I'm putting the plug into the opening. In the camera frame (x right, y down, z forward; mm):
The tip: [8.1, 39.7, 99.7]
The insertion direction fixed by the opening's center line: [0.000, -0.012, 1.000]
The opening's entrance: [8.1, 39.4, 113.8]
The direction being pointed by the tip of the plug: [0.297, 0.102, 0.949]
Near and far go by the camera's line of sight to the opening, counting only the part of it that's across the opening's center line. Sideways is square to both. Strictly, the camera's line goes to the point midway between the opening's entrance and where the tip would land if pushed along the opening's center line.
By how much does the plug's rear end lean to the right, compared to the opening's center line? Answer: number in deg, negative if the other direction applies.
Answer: -16
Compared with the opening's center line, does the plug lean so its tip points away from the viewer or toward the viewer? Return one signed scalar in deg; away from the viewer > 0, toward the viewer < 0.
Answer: 10
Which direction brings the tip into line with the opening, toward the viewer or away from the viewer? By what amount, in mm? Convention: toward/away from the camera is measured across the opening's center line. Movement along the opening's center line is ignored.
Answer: 0.1 mm toward
